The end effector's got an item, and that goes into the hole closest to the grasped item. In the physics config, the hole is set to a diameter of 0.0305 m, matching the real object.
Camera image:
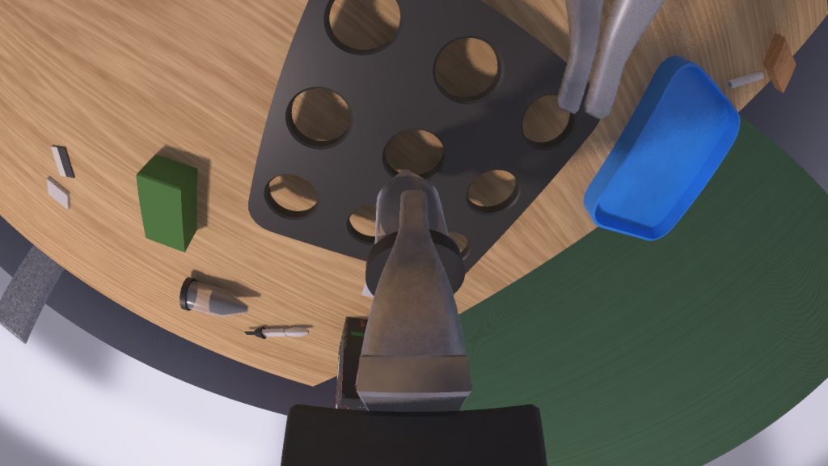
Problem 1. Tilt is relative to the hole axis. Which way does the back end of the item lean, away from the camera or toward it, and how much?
Toward the camera, 4 degrees.
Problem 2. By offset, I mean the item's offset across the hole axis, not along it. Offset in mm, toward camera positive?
-5.2 mm
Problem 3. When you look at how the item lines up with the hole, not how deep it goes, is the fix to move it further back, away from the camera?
No
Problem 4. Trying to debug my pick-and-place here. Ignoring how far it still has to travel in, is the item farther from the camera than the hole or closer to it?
Farther
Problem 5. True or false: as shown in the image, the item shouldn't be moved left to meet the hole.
True
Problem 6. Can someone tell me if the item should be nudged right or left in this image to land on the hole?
It should be nudged right.
